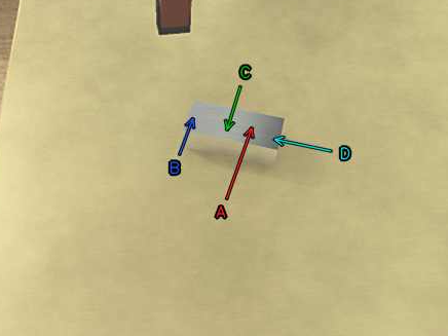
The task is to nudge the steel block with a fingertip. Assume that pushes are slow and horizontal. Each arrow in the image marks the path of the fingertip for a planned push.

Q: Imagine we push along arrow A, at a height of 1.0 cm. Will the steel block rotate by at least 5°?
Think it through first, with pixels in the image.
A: The push goes from (226, 198) to (251, 128).
In the image, it goes mostly up.
The center of mass is at (233, 132).
The push's line passes right of the center of mass.
Pushing up, right of the center of mass, turns it counterclockwise.
Answer: Yes.
